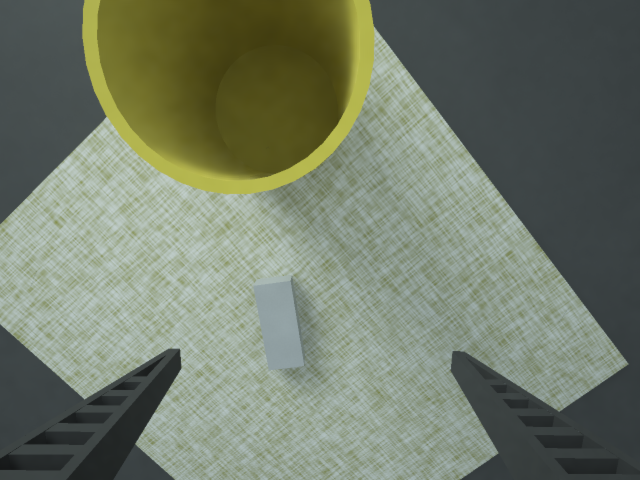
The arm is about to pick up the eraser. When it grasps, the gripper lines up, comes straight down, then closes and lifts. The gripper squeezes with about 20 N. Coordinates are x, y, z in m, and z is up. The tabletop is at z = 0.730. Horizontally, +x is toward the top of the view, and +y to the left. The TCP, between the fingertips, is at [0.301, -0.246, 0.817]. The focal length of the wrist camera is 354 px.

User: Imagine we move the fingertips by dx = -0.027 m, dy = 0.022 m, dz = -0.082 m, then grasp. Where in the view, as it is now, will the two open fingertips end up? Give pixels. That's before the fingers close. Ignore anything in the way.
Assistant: [200, 326] and [360, 327]

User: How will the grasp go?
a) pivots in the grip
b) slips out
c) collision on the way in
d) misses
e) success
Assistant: e

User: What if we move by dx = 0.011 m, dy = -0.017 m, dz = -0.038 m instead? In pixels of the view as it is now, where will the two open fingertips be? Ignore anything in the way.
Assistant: [250, 291] and [460, 293]

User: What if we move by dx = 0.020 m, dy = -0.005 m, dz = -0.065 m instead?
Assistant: [236, 256] and [418, 258]

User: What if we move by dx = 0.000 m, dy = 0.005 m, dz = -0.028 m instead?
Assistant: [193, 323] and [414, 325]

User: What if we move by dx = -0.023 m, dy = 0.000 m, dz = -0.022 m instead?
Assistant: [204, 380] and [428, 382]

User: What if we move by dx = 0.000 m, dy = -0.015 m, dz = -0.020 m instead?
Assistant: [236, 332] and [470, 334]

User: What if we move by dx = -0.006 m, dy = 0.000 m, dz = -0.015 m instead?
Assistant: [196, 351] and [436, 353]

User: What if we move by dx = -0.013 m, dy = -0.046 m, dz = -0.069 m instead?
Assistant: [315, 313] and [486, 315]

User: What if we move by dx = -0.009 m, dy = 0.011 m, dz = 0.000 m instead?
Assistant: [150, 382] and [417, 384]
